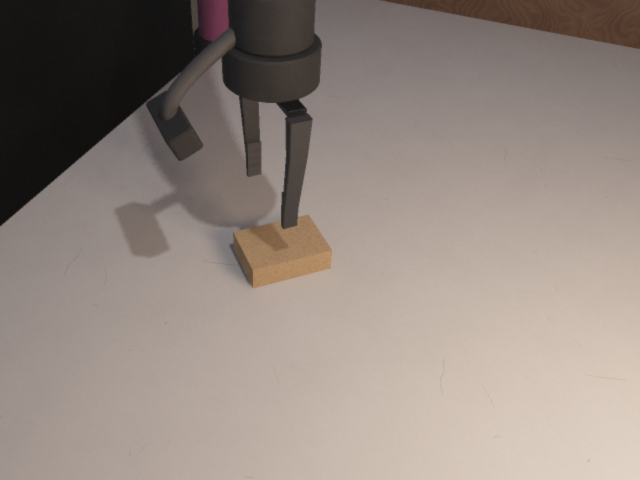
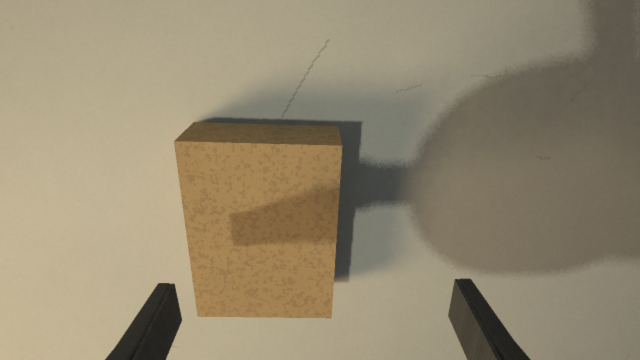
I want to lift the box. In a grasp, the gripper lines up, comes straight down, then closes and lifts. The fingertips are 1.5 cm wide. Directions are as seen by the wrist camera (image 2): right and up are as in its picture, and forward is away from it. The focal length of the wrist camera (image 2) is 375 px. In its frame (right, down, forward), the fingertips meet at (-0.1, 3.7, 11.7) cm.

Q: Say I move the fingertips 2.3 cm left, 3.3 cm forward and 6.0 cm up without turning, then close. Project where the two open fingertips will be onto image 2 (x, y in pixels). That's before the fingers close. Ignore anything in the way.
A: (151, 124) and (364, 122)

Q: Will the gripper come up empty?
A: No

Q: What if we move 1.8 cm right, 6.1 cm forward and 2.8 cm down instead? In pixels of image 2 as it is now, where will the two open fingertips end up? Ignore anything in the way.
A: (265, 319) and (444, 316)

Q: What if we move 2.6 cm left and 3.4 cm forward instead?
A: (144, 274) and (356, 271)

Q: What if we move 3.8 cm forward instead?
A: (213, 271) and (418, 268)

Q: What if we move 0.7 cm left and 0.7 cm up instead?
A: (157, 280) and (429, 275)

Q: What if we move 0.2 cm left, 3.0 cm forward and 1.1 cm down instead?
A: (201, 306) and (418, 302)

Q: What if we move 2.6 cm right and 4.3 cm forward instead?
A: (277, 269) and (476, 266)
